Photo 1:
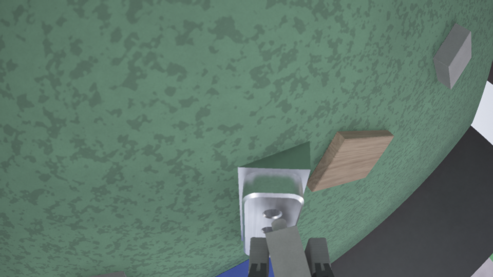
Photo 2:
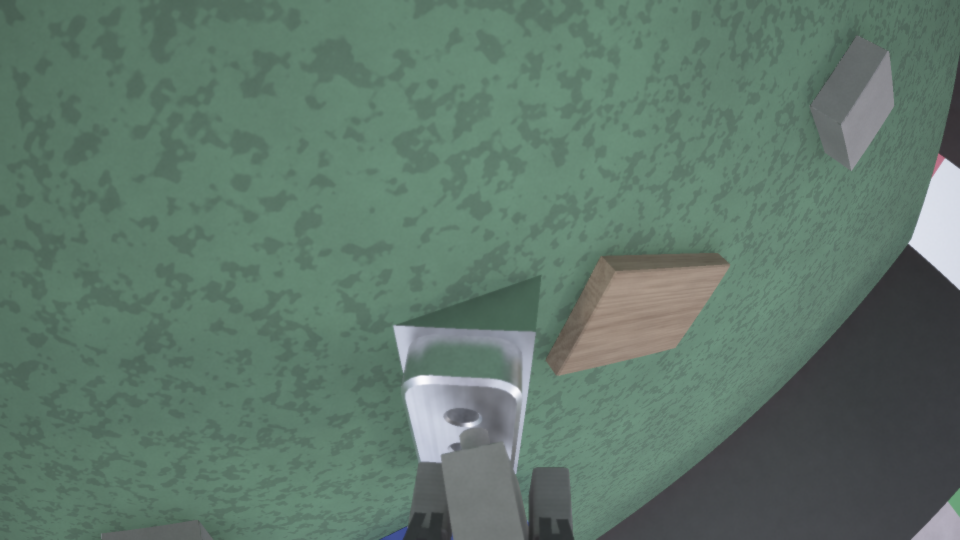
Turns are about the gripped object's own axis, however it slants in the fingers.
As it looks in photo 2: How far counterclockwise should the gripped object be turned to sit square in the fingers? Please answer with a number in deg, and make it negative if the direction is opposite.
-9
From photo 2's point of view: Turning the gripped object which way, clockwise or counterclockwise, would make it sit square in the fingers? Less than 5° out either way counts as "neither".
Clockwise
